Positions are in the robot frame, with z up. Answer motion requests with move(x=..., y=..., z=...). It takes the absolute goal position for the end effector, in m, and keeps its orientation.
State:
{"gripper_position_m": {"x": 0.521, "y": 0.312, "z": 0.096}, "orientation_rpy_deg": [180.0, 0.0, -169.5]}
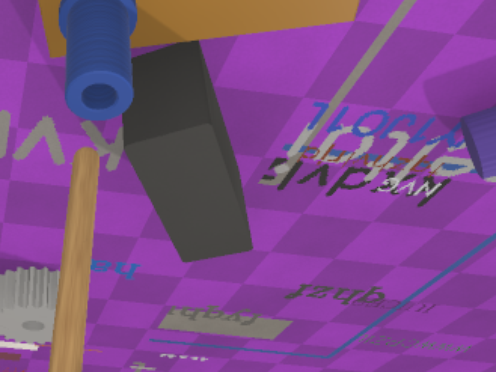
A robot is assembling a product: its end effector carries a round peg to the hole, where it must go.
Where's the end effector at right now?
{"x": 0.521, "y": 0.312, "z": 0.096}
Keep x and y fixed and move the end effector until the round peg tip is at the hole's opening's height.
move(x=0.521, y=0.312, z=0.092)
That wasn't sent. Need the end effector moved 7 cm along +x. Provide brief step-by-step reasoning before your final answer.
Now at {"x": 0.521, "y": 0.312, "z": 0.096}
Move by {"x": 0.070, "y": 0.000, "z": 0.000}
x: 0.521 + 0.070 = 0.591
y: 0.312 + 0.000 = 0.312
z: 0.096 + 0.000 = 0.096
Answer: move(x=0.591, y=0.312, z=0.096)
